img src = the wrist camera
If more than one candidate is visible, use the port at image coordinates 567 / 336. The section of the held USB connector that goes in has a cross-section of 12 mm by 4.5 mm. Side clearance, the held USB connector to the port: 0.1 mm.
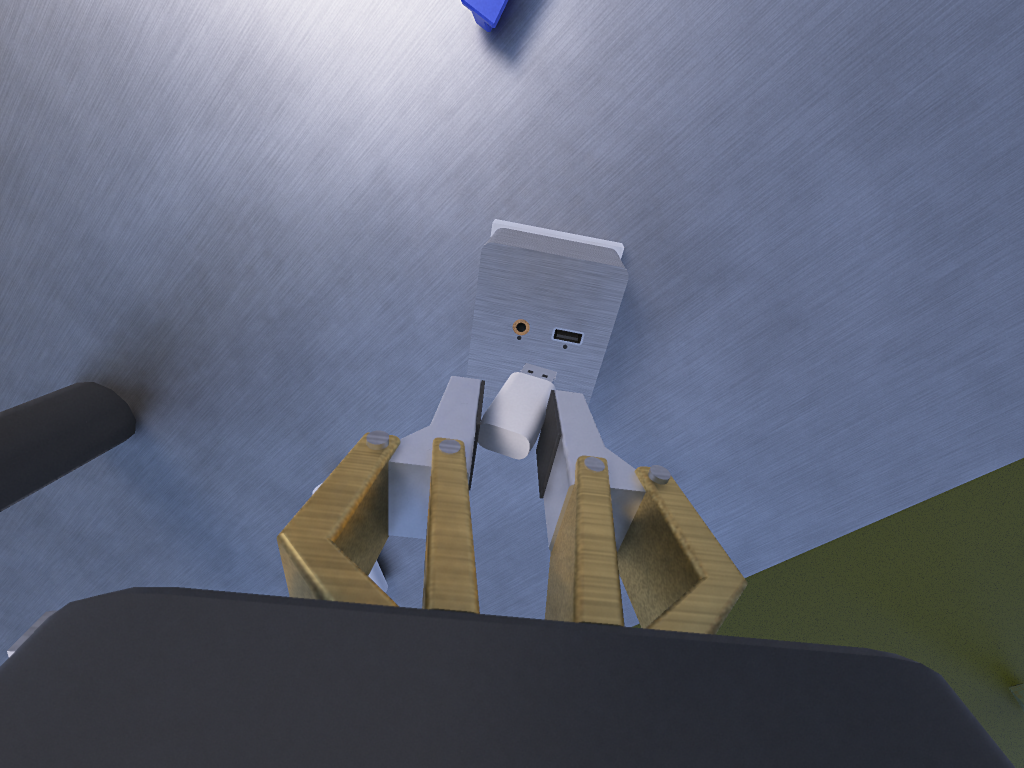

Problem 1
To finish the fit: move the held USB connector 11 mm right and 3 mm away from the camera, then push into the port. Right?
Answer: Not yet. Swing the held USB connector's back end 11 degrees right and 2 degrees away from the camera, pivoting on its leading end. Then make that move, and push it straight in.
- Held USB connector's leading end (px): (540, 372)
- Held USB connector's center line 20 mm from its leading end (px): (525, 399)
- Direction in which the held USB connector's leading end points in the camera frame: [0.30, -0.46, 0.84]
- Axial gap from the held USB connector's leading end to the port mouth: 39 mm
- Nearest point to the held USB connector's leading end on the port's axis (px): (569, 379)
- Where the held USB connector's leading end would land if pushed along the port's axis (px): (544, 330)
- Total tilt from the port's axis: 11 degrees
